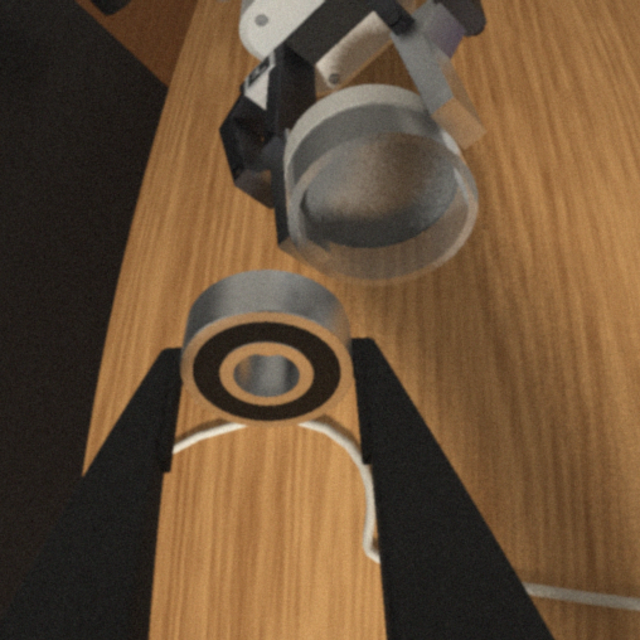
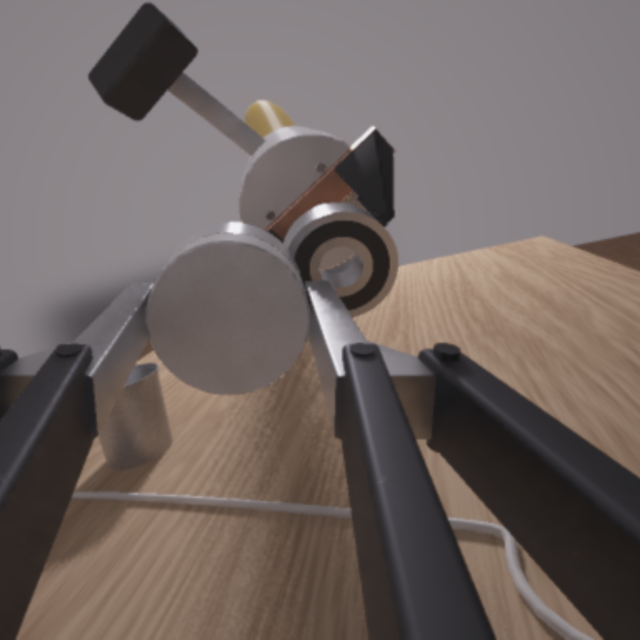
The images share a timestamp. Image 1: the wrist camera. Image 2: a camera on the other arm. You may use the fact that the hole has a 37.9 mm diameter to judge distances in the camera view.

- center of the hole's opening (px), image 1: (384, 216)
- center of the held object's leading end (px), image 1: (267, 334)
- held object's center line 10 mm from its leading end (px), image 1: (266, 366)
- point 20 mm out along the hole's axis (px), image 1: (400, 277)
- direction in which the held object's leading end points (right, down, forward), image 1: [-0.04, -0.75, 0.66]
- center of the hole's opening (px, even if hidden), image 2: (232, 290)
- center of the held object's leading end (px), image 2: (341, 267)
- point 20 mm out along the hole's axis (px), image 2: (235, 271)
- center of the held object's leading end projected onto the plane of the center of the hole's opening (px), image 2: (348, 278)
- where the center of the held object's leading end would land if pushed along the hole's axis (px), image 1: (266, 297)
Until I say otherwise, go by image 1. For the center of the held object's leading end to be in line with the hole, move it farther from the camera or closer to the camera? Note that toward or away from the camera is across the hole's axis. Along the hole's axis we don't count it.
closer
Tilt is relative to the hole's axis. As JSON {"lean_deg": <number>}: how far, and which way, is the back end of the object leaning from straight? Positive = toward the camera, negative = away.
{"lean_deg": 3}
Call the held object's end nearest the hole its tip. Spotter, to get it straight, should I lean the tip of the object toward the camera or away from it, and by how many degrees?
Toward the camera, 3°
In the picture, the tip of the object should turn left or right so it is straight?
left
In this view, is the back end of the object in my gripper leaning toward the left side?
Yes
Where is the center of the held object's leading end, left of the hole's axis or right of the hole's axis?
left
